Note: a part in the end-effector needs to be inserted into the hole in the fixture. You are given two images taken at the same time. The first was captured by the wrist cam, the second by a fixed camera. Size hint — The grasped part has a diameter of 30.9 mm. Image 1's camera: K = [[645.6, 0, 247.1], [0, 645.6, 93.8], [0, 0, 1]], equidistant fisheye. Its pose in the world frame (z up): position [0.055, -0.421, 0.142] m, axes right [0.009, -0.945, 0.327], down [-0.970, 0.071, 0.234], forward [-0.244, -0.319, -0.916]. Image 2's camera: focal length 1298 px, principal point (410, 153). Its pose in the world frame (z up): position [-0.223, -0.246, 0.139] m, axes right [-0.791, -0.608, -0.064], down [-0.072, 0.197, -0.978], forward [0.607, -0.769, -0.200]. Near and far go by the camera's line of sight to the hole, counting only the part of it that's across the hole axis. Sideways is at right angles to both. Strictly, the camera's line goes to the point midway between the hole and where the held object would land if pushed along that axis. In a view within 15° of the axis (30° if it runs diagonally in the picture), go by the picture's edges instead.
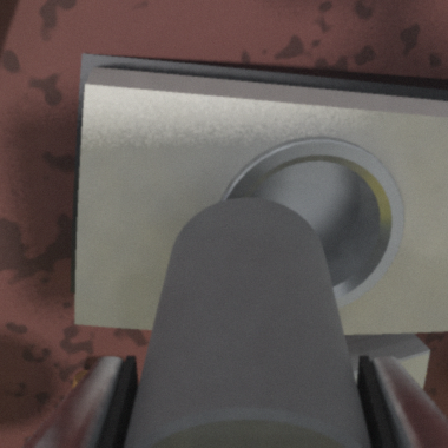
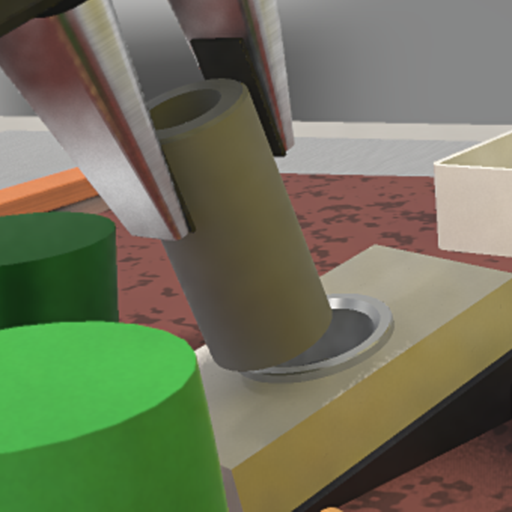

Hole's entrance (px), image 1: (313, 234)
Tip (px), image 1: (247, 269)
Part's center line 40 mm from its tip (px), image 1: (247, 397)
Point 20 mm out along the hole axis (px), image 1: (338, 279)
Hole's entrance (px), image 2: (311, 331)
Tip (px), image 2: (271, 331)
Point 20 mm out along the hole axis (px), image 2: (293, 260)
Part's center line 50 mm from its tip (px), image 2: (198, 153)
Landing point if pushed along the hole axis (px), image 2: (279, 362)
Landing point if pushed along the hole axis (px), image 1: (241, 250)
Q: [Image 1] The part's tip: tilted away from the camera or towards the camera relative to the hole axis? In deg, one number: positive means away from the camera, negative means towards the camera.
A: 4
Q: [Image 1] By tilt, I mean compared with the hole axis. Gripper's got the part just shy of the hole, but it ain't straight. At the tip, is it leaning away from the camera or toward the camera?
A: Away
